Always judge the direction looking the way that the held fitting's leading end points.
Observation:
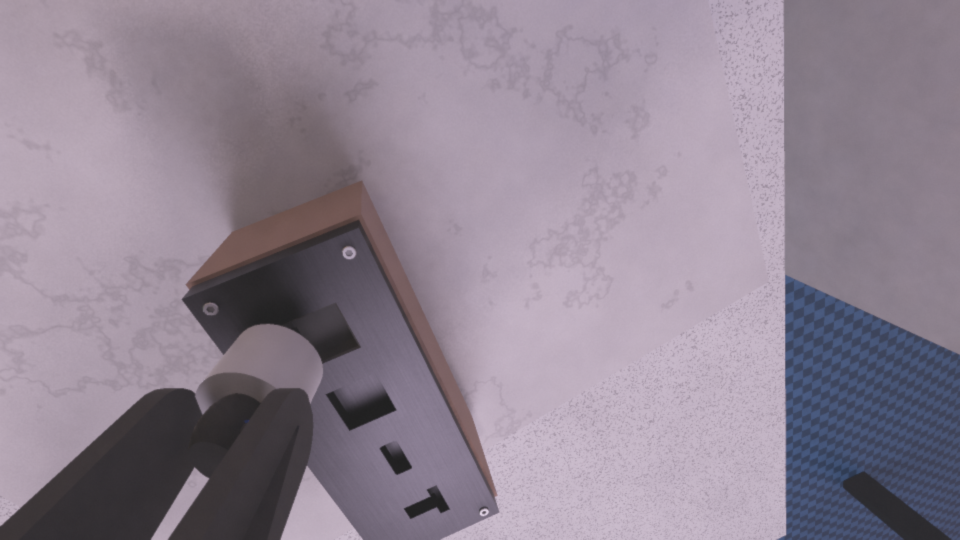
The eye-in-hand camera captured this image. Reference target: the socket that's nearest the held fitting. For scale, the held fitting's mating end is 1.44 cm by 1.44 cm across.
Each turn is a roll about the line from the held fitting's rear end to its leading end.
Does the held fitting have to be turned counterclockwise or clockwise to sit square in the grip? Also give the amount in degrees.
18° clockwise
